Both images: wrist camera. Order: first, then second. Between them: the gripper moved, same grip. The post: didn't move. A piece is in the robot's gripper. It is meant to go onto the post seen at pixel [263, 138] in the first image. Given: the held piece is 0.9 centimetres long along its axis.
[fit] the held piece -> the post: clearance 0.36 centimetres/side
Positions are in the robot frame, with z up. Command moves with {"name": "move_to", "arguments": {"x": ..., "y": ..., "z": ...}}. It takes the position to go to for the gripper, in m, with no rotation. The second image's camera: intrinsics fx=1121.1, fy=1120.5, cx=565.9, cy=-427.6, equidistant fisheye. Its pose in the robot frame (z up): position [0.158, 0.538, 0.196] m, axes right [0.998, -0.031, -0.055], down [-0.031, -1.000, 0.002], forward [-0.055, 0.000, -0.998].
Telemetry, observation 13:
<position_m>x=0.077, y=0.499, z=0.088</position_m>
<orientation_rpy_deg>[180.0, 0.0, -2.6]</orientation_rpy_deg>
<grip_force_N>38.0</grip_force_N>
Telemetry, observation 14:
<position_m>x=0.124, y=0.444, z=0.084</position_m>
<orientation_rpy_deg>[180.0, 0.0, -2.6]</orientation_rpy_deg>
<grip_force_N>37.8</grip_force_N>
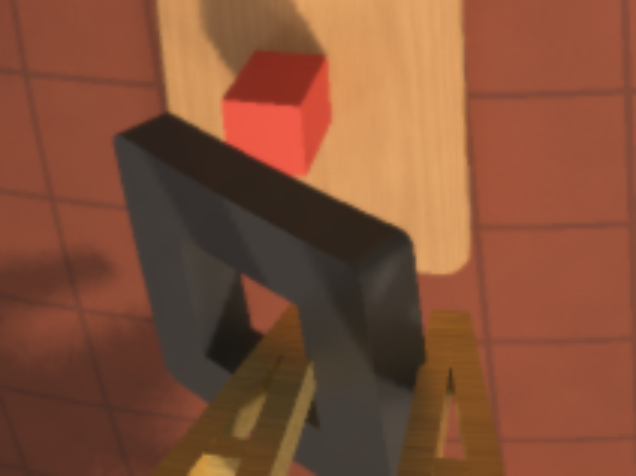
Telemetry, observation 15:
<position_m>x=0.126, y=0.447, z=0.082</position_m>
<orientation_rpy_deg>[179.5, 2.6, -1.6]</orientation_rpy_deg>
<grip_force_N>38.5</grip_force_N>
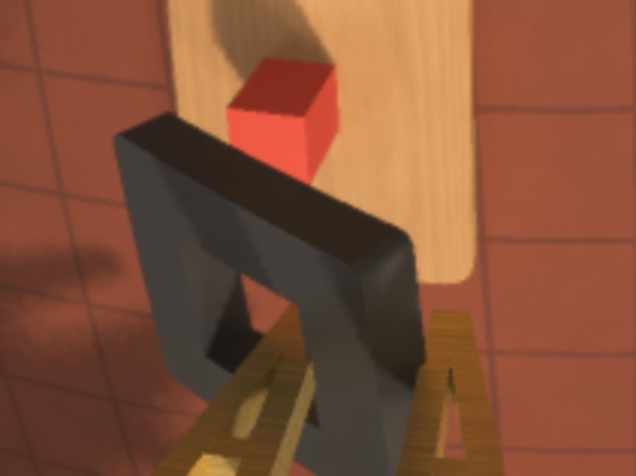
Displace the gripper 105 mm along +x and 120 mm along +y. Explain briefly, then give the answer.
Now at x=0.126, y=0.447, z=0.082
Move by x=0.105, y=0.120, z=0.000
x: 0.126 + 0.105 = 0.231
y: 0.447 + 0.120 = 0.567
z: 0.082 + 0.000 = 0.082
Answer: {"name": "move_to", "arguments": {"x": 0.231, "y": 0.567, "z": 0.082}}
